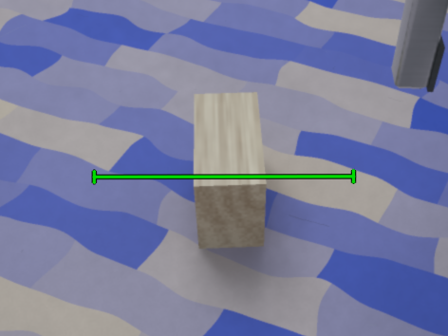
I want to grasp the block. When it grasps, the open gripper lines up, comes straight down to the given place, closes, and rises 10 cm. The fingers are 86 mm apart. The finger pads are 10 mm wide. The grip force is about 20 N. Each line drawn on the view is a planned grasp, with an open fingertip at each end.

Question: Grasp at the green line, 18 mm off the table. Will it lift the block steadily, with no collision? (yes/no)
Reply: yes
